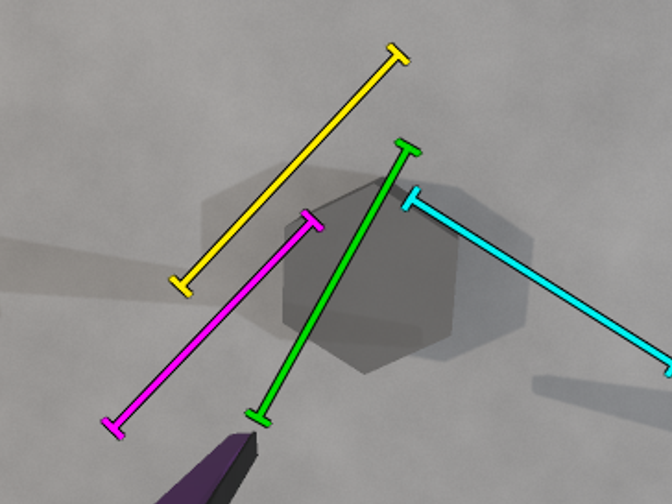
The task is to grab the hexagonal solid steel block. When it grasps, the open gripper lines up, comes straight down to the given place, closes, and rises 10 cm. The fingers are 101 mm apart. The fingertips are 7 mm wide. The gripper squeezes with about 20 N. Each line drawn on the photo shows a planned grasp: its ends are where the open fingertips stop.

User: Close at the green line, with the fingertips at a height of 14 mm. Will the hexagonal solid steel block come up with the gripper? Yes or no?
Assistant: Yes
